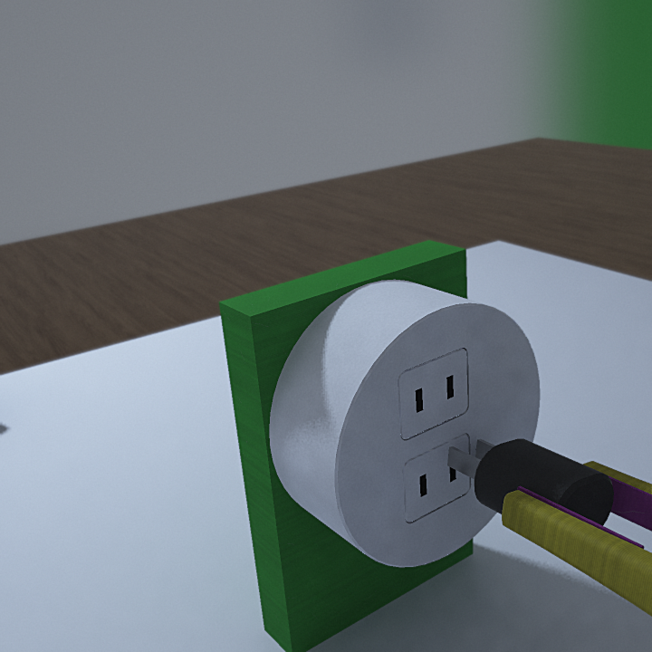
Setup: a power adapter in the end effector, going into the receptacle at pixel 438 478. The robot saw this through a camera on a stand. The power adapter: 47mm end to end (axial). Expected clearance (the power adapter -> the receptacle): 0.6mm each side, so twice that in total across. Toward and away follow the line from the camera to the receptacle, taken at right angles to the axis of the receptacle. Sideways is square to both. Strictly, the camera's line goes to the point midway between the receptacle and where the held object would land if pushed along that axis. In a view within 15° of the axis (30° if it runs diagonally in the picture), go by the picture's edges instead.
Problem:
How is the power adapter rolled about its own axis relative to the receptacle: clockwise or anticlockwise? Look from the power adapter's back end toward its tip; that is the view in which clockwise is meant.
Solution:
clockwise
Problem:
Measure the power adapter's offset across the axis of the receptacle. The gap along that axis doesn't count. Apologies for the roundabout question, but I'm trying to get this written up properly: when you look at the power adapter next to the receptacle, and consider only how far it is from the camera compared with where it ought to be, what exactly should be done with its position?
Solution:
Move it closer to the camera
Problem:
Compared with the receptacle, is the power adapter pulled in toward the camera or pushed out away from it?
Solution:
Pushed out
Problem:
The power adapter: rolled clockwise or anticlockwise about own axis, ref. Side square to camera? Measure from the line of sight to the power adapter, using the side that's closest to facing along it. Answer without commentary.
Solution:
anticlockwise
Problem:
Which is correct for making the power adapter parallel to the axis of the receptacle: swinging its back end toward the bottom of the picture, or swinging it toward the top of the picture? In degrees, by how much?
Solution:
down, 1°
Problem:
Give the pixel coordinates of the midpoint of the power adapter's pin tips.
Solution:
[463, 451]
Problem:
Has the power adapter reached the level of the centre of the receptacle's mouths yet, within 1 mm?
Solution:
yes
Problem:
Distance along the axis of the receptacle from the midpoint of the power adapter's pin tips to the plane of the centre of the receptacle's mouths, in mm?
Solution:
0.3 mm
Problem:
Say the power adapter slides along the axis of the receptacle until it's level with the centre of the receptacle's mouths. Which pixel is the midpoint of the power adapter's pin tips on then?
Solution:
[462, 451]
